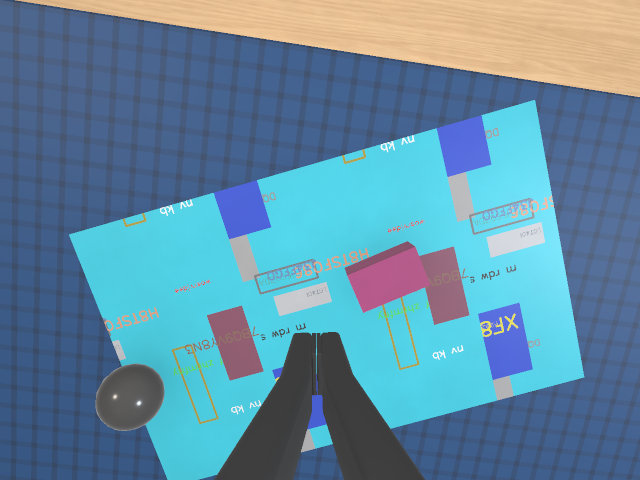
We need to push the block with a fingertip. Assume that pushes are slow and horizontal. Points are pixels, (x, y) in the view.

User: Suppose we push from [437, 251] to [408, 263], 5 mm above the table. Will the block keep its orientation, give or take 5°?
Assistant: Yes.
